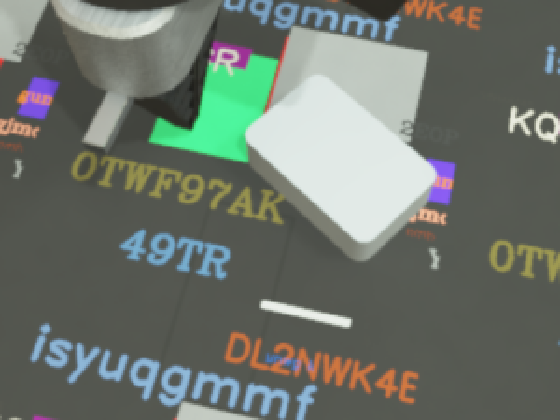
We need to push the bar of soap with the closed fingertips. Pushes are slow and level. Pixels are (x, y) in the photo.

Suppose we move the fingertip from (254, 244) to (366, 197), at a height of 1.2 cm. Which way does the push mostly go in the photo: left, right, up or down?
right

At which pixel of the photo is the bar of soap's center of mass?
(338, 166)

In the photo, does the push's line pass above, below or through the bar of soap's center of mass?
Below it

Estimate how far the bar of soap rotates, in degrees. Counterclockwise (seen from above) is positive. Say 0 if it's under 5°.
36
